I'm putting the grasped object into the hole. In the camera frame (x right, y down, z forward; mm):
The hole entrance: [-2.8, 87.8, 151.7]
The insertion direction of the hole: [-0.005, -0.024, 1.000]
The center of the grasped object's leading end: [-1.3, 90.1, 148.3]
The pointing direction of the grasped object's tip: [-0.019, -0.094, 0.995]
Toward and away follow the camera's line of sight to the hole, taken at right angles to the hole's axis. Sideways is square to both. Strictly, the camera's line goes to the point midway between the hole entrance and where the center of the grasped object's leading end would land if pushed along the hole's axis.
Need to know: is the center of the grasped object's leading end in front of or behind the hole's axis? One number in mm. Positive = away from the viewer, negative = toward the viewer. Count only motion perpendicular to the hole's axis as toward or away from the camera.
2.2

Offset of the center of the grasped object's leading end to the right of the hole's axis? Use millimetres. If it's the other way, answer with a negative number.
1.5

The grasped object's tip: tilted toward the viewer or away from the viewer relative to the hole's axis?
Toward

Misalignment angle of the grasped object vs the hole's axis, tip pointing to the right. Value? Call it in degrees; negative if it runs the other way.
-1
